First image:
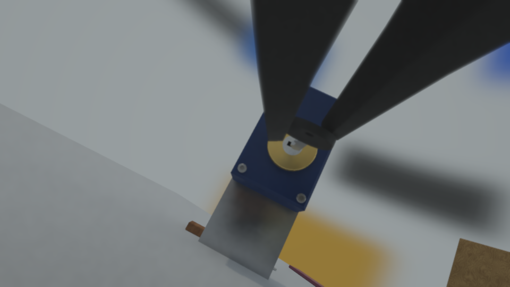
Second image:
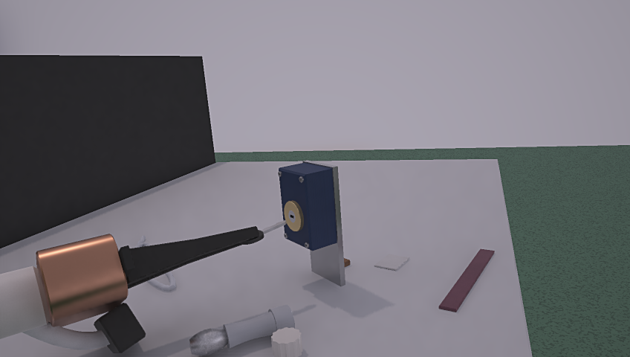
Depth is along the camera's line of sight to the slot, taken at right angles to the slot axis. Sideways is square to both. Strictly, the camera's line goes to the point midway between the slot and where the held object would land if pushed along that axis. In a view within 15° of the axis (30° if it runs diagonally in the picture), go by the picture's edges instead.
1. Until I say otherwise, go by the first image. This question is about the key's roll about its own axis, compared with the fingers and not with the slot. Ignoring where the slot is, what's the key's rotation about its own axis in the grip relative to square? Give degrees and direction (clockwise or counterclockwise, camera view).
28° clockwise
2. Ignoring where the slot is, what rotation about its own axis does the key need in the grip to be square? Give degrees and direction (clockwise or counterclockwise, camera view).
28° counterclockwise
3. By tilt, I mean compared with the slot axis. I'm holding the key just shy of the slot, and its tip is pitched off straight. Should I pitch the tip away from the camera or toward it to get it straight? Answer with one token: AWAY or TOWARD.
TOWARD
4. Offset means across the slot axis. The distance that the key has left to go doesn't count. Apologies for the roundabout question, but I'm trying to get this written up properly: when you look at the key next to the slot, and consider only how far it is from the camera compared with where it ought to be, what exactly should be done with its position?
Move it farther from the camera
